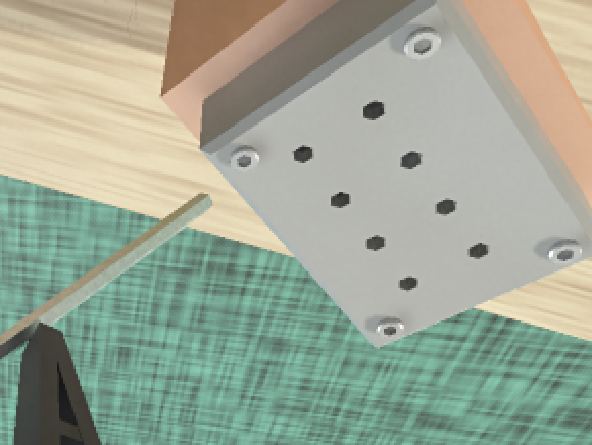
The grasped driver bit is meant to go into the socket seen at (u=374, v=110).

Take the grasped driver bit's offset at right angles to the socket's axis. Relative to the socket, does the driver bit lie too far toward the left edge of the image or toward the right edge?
It lies too far toward the left edge.
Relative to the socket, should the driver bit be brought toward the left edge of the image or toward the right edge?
It should be brought toward the right edge.
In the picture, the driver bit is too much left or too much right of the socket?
Too much left
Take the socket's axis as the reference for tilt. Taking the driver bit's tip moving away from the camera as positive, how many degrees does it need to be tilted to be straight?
-12°
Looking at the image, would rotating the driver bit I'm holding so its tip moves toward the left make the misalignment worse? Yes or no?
No
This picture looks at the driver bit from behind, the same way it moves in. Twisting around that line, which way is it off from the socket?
Counterclockwise.
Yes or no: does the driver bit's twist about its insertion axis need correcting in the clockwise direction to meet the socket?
Yes
